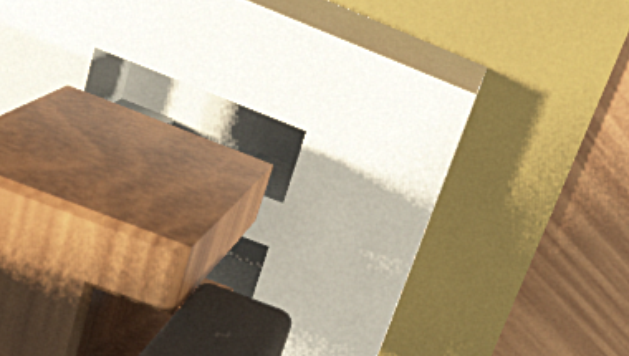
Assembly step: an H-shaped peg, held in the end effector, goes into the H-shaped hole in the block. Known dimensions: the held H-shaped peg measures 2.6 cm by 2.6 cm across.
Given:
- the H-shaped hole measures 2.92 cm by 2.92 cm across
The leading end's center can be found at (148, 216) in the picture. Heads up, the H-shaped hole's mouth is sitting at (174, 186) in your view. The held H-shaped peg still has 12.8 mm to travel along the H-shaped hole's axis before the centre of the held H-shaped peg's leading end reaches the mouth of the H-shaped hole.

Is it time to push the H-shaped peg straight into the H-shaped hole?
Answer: Yes. It's lined up and straight, so slide it straight in.
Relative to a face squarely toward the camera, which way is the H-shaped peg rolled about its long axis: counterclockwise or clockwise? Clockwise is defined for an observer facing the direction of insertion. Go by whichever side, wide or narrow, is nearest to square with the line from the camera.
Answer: counterclockwise
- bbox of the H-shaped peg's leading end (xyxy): [37, 93, 261, 328]
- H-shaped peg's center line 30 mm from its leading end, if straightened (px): (46, 303)
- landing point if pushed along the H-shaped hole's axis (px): (180, 188)
